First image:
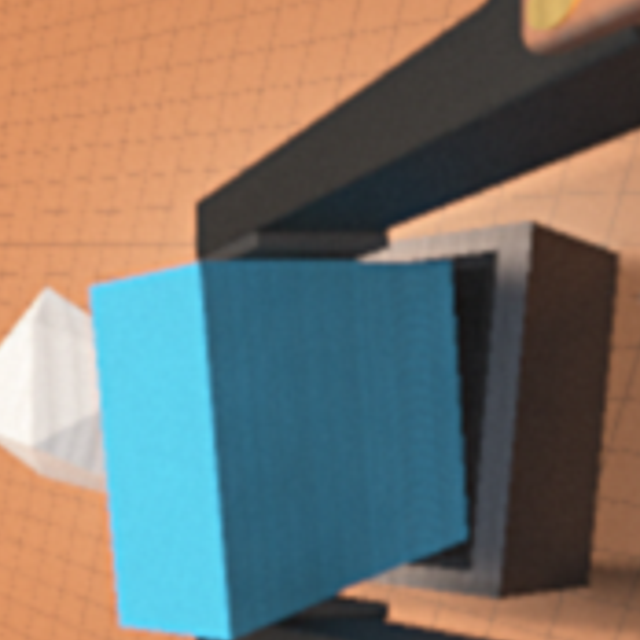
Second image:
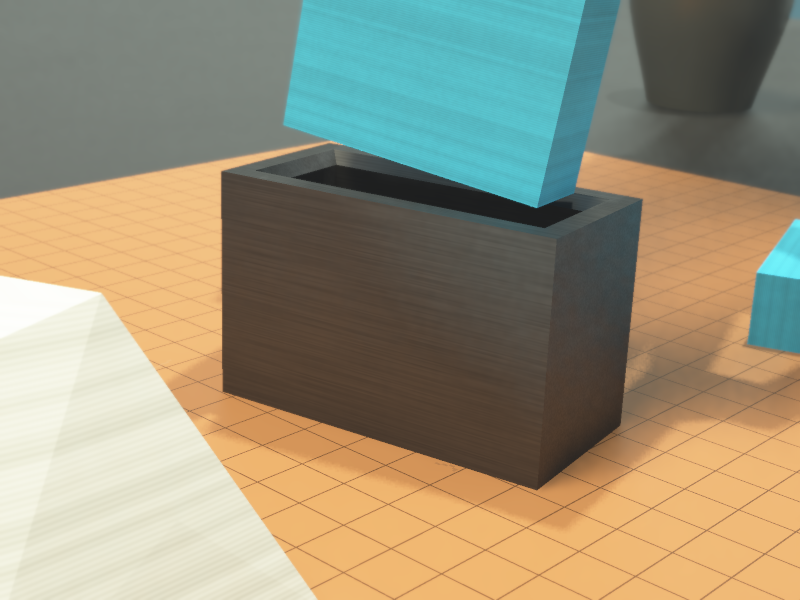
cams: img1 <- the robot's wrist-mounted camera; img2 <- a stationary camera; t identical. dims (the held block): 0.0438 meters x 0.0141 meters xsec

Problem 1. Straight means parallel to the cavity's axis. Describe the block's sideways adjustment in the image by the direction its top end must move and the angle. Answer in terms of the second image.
Left, 8.6°

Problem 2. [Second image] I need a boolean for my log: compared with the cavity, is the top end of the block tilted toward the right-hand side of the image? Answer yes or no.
yes

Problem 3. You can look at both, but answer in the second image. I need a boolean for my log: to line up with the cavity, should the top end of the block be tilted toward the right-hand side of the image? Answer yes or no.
no

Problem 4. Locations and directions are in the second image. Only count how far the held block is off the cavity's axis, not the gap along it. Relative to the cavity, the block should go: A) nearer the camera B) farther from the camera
A

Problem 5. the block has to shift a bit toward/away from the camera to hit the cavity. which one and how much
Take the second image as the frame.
toward, 1.6 mm
